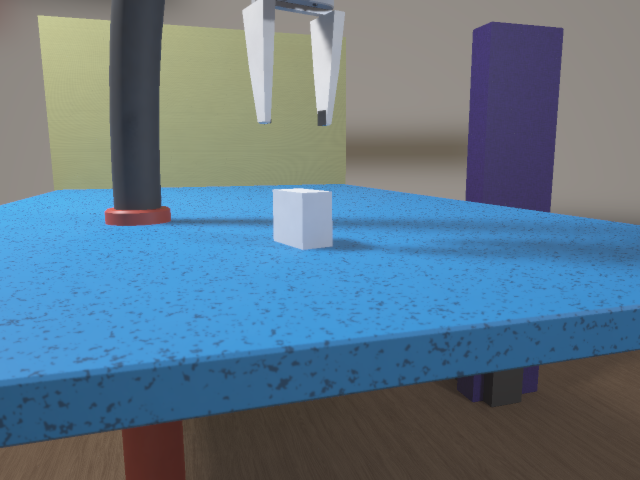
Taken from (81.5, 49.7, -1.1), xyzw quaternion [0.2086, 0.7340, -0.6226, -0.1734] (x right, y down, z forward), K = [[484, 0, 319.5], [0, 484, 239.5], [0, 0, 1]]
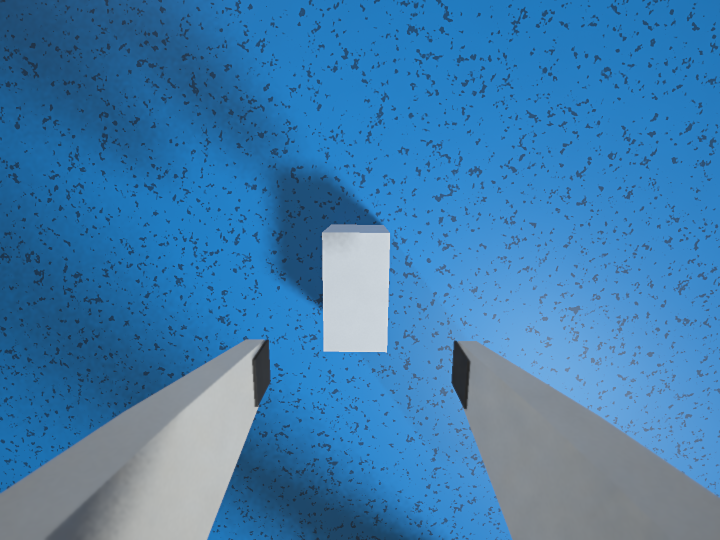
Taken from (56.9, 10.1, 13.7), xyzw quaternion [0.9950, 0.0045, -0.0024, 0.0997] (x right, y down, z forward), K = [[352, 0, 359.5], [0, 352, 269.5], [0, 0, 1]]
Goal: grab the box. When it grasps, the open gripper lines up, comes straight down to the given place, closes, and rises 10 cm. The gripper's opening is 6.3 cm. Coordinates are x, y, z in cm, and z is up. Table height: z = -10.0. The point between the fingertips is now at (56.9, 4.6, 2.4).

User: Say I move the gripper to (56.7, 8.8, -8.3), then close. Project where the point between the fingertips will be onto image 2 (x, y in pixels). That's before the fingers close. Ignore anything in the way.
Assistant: (359, 219)

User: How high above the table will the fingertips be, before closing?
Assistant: 1.7 cm

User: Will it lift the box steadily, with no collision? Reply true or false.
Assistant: true

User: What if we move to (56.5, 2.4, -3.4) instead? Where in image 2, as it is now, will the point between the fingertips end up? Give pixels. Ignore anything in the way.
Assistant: (354, 349)

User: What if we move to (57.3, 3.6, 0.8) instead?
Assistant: (372, 367)

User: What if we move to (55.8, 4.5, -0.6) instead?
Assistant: (336, 330)

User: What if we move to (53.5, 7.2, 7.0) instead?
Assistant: (196, 344)
